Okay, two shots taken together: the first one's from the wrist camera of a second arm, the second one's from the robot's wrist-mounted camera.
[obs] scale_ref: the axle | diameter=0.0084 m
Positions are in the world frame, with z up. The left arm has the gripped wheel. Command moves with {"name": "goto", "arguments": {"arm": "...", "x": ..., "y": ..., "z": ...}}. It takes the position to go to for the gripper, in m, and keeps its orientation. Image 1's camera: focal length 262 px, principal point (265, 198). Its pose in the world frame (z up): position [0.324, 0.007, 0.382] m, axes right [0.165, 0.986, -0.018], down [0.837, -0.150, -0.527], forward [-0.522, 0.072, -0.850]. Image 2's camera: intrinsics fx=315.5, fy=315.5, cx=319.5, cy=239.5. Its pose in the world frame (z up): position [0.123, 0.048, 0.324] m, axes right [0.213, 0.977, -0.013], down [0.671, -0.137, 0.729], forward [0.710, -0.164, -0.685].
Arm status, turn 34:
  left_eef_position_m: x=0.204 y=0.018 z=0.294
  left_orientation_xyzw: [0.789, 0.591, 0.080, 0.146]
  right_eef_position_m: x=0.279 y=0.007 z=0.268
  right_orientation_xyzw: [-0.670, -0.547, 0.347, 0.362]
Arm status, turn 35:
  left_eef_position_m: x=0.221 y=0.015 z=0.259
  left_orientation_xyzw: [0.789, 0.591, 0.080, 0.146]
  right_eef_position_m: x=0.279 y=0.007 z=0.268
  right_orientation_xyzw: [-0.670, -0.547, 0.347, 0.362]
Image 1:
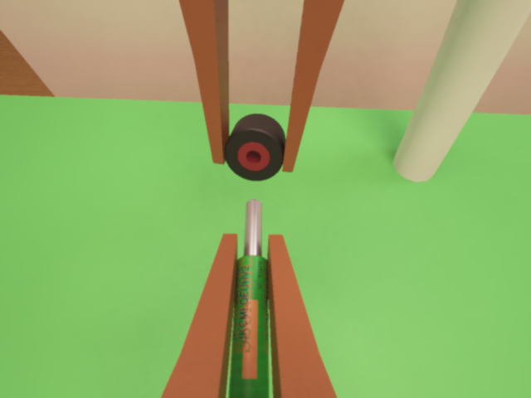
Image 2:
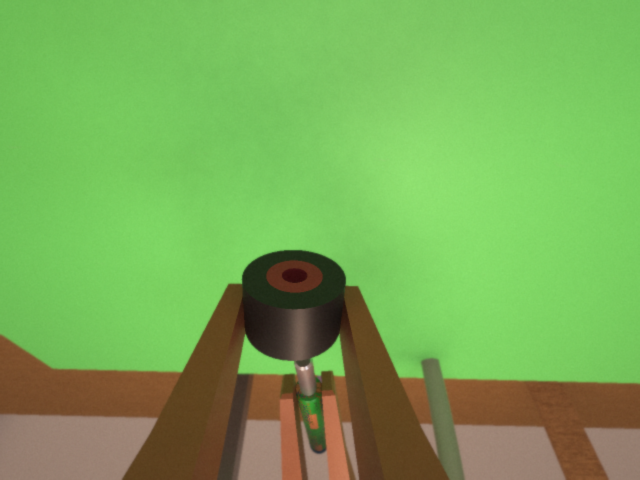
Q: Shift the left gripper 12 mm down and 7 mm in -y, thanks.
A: {"name": "goto", "arguments": {"arm": "left", "x": 0.221, "y": 0.008, "z": 0.247}}
